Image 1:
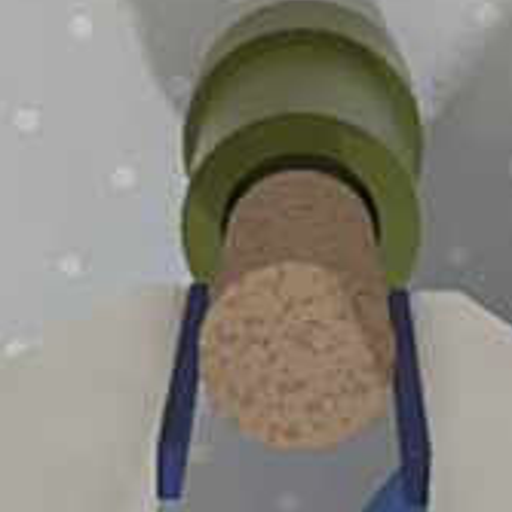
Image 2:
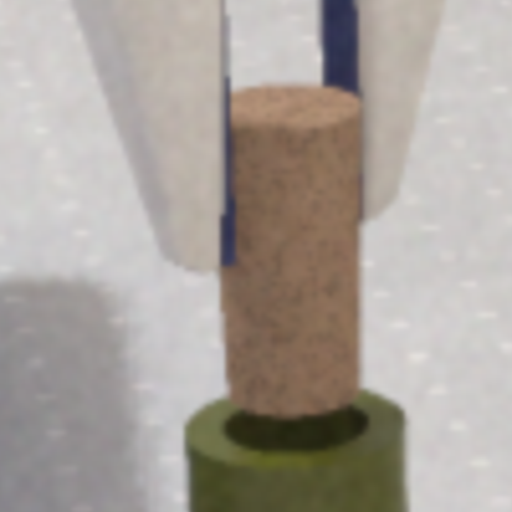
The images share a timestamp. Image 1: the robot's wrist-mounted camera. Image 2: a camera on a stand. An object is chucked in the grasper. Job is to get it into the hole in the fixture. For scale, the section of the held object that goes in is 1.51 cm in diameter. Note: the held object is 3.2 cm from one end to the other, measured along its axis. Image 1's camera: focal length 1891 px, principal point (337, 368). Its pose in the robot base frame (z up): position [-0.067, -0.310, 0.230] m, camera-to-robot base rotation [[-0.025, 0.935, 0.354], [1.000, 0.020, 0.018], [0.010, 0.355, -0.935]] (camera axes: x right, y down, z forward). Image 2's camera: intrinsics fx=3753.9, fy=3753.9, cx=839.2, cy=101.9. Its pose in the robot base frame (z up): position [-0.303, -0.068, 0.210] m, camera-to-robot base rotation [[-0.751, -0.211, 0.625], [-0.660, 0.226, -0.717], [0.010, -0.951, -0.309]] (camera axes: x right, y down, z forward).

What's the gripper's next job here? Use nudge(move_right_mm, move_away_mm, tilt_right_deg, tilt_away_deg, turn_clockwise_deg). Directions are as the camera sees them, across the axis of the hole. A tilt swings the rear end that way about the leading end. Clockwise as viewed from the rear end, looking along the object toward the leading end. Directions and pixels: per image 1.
nudge(0.0, 0.0, 0, 0, 0)
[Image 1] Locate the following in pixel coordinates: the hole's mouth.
(300, 229)
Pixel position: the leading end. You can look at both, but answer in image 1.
(300, 241)
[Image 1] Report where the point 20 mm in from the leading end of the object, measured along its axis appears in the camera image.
(298, 308)
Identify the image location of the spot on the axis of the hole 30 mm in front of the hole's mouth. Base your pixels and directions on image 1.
(297, 332)
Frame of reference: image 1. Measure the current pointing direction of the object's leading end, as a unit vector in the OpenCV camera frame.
[-0.01, -0.35, 0.93]
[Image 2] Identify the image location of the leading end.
(294, 390)
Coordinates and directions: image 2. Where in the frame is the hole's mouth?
(295, 424)
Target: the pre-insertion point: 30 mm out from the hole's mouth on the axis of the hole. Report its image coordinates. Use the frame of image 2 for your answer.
(285, 160)
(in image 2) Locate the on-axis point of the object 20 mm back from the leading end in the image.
(288, 215)
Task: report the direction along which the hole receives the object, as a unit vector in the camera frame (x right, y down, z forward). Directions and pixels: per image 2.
[-0.01, 0.95, 0.31]
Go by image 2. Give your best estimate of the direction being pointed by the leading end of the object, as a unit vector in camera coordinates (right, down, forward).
[-0.01, 0.95, 0.31]
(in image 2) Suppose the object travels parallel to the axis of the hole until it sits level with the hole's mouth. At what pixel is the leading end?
(295, 424)
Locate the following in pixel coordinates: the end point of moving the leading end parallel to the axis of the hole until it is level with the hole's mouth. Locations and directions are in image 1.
(300, 229)
